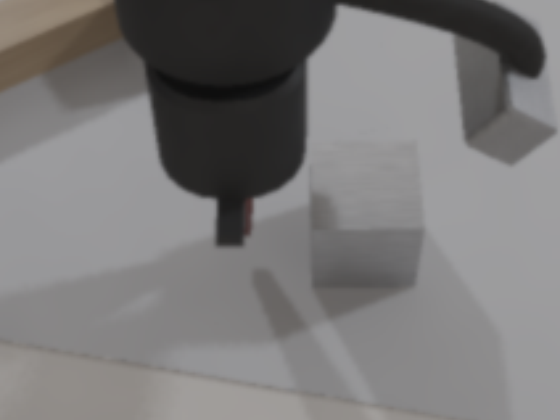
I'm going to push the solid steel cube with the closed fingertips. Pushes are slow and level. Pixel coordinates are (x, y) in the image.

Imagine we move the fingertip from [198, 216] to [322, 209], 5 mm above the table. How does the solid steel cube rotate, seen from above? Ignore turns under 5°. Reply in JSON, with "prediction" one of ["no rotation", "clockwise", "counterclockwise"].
{"prediction": "clockwise"}
